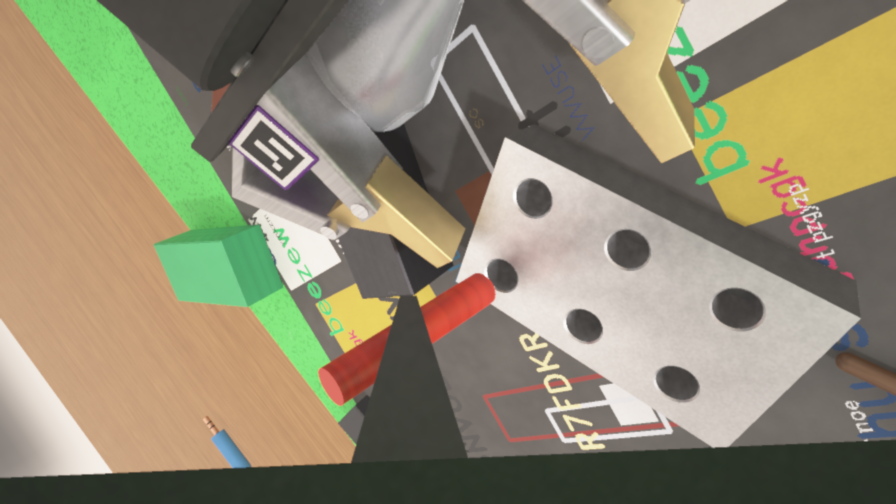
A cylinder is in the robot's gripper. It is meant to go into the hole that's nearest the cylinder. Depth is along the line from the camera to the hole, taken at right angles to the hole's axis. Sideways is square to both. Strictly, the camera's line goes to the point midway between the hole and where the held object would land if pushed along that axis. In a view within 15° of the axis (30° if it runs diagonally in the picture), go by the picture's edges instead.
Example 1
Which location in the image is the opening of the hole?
[501, 275]
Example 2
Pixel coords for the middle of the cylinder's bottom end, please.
[482, 288]
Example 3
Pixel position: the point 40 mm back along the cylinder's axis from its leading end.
[361, 367]
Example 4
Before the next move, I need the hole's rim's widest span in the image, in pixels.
35 px
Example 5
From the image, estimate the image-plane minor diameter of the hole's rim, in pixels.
27 px
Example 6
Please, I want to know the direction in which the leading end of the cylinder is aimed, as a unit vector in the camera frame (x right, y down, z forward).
[0.70, -0.39, 0.60]
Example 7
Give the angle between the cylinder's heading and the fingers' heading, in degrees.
50 deg
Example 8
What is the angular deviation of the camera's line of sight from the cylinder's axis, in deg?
52 deg
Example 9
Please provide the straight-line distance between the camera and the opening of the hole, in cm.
13.9 cm
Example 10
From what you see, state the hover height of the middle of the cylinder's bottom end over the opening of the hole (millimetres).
7 mm
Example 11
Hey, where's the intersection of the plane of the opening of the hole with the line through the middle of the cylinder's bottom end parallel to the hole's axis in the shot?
[496, 276]
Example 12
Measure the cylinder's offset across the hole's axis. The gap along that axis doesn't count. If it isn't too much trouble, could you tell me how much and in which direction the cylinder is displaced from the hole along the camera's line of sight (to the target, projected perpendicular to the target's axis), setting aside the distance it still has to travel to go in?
1 mm away from the camera
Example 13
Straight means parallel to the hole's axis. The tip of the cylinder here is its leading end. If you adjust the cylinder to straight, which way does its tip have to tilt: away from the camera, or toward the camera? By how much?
Away from the camera, 10 degrees
